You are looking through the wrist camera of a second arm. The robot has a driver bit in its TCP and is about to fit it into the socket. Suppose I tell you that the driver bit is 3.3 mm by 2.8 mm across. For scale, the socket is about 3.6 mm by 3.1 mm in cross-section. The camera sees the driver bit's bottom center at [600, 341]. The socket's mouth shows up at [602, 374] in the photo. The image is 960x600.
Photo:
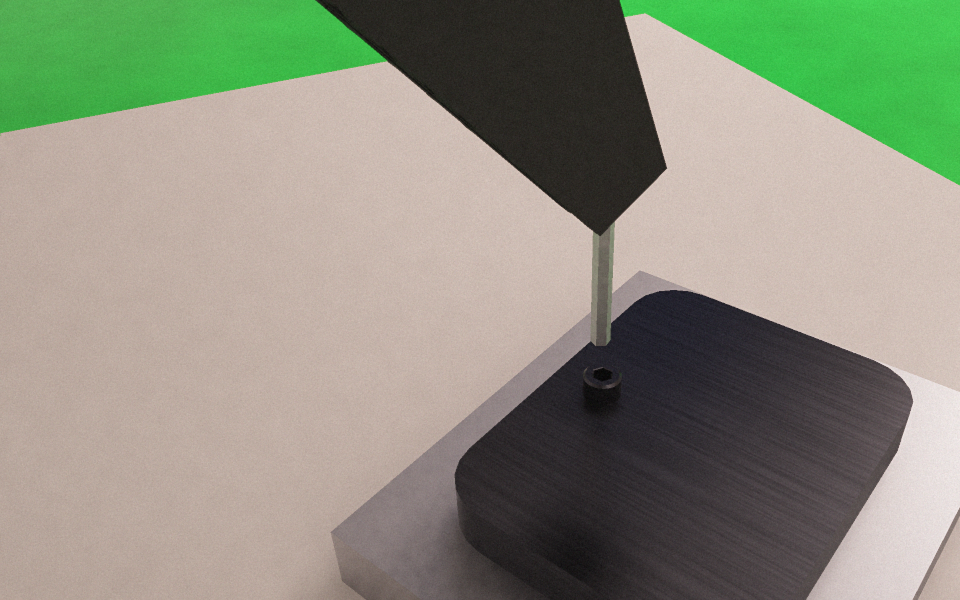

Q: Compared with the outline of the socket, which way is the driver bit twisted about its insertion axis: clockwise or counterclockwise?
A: It's twisted clockwise.

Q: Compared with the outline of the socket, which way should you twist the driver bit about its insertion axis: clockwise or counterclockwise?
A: Twist it counterclockwise.

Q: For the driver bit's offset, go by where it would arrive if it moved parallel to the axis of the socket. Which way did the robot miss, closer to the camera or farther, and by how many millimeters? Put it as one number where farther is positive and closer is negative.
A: +0.8 mm

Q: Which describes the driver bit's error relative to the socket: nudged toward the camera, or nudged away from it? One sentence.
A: It's nudged away from the camera.
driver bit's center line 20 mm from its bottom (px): [603, 239]
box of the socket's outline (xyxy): [592, 367, 611, 380]
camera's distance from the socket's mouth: 14.8 cm
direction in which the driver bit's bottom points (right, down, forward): [0.06, 0.80, 0.59]
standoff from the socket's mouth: 6.4 mm
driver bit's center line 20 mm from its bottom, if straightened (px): [604, 238]
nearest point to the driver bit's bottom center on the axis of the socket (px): [603, 344]
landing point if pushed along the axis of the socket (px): [599, 370]
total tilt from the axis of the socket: 1 degree
